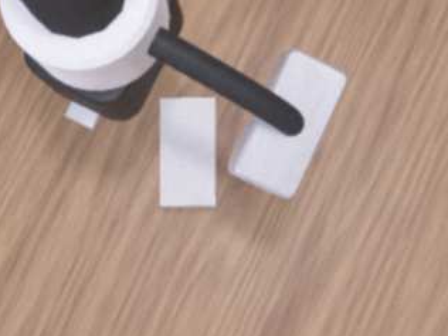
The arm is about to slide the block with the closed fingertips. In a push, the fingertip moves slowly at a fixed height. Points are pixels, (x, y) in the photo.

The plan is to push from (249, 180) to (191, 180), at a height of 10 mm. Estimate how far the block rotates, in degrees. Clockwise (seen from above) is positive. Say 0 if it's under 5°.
24
